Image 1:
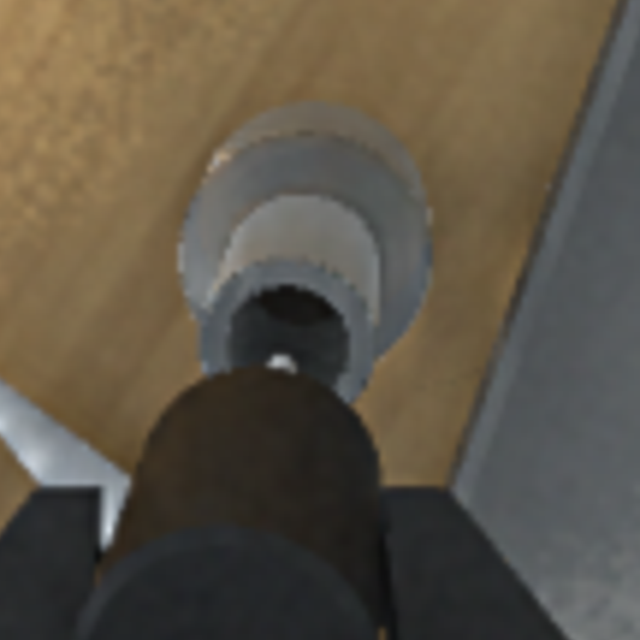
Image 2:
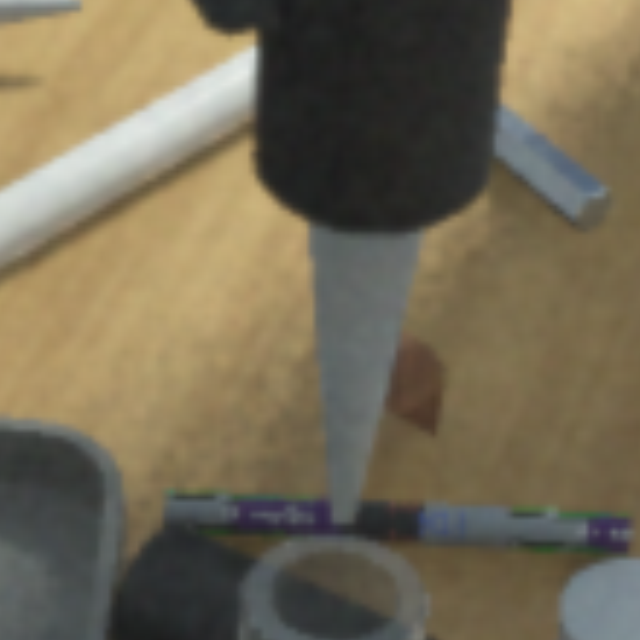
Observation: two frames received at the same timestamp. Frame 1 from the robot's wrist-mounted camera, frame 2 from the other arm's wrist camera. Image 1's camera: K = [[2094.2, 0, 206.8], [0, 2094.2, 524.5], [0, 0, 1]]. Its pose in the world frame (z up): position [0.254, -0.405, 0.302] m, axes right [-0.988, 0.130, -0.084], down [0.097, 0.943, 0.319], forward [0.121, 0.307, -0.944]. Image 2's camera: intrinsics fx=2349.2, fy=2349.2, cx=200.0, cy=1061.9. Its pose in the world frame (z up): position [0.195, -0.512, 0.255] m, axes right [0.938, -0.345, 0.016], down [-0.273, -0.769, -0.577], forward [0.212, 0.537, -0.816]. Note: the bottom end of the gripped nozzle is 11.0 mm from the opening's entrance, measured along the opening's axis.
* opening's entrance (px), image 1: (286, 346)
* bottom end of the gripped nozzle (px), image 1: (282, 366)
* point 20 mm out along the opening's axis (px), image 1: (276, 396)
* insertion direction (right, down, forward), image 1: [0.08, -0.32, 0.94]
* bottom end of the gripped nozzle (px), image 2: (342, 516)
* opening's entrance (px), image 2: (334, 595)
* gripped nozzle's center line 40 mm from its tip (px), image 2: (372, 144)
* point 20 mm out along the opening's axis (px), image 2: (348, 437)
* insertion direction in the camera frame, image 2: [-0.02, 0.58, 0.82]
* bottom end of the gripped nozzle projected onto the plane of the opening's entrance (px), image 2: (335, 600)
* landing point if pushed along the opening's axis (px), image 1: (287, 340)

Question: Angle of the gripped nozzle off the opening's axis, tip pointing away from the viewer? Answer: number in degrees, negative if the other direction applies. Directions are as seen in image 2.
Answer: 0
